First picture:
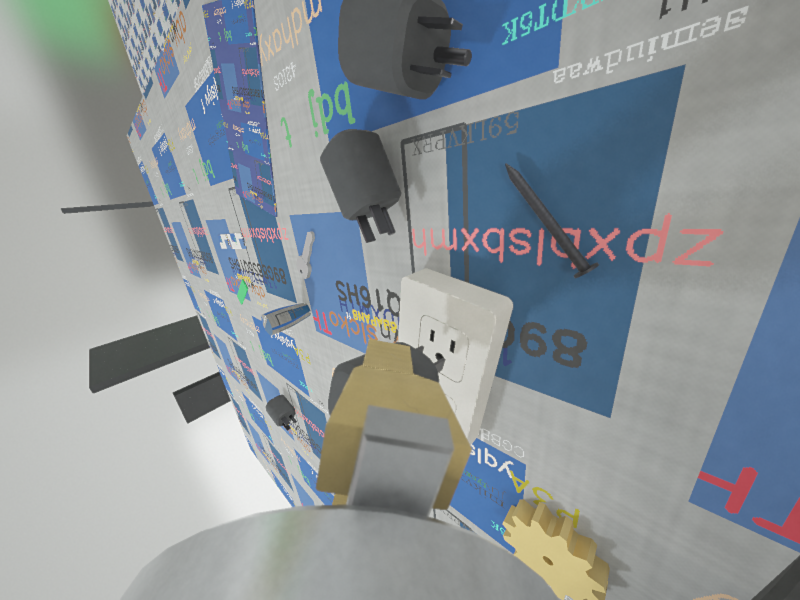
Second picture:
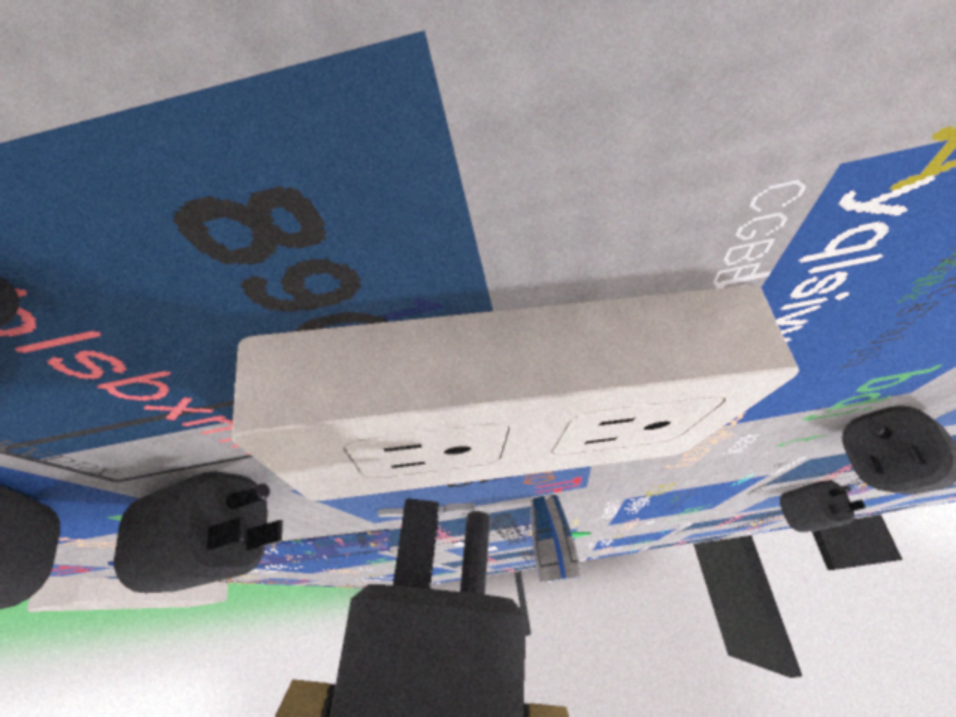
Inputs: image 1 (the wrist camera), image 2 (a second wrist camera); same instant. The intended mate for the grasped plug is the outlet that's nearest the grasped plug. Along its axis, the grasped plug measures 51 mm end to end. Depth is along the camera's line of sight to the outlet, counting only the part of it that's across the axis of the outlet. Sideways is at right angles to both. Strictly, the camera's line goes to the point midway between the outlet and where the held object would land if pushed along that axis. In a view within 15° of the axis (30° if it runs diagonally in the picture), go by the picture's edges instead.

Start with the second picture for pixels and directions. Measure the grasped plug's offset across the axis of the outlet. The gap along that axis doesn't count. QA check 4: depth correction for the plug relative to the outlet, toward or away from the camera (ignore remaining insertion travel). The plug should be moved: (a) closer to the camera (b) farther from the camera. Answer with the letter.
b
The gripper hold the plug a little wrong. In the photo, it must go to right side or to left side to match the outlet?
Left side
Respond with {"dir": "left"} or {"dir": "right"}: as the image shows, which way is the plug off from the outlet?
{"dir": "right"}
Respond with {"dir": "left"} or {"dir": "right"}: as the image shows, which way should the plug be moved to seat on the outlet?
{"dir": "left"}
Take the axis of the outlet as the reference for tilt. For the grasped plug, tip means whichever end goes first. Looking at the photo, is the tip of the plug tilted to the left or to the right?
To the right.
